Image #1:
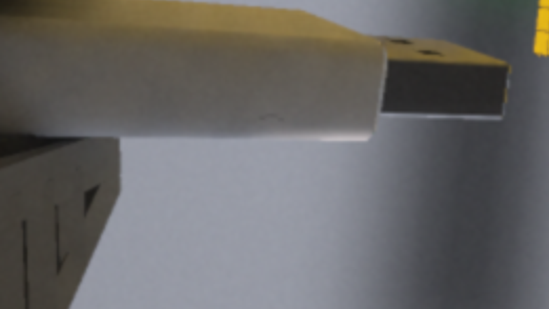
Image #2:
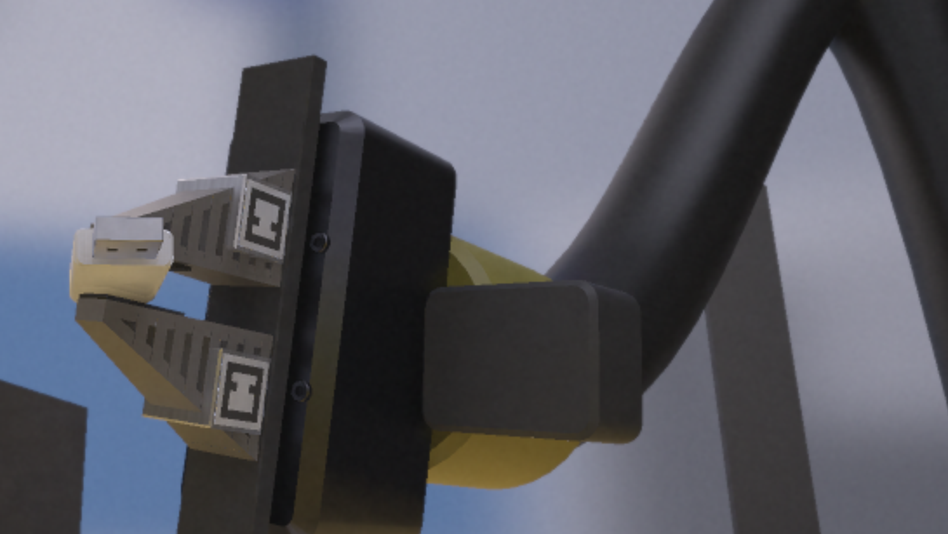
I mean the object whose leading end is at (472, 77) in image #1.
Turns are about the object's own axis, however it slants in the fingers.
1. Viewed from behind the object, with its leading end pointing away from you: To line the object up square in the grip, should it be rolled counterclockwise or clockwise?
counterclockwise
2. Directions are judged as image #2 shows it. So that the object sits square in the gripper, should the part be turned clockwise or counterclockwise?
clockwise
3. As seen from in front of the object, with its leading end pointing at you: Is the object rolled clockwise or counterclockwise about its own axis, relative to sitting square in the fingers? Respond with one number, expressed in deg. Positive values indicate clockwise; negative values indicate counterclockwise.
-8.9
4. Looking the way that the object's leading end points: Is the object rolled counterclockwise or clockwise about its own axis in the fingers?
clockwise
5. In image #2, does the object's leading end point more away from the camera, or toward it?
toward
